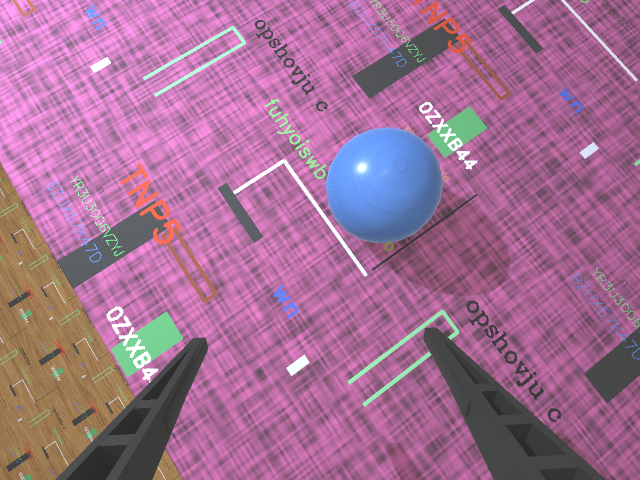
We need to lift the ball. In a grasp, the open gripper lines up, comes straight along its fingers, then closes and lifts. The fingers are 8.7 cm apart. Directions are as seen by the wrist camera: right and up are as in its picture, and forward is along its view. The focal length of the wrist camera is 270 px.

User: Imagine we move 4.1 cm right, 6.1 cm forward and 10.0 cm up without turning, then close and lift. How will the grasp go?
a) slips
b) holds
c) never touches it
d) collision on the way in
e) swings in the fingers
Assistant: a

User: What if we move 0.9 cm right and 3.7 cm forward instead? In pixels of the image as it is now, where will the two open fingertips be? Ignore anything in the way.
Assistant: (252, 316) and (413, 309)

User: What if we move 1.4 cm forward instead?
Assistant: (220, 330) and (411, 322)

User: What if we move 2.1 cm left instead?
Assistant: (154, 343) and (371, 333)

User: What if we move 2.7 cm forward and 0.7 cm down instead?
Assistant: (229, 337) and (403, 329)

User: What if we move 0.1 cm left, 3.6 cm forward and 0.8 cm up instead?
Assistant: (234, 302) and (397, 295)

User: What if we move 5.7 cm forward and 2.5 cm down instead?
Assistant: (246, 347) and (388, 341)

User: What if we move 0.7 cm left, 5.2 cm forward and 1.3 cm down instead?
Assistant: (232, 332) and (378, 326)
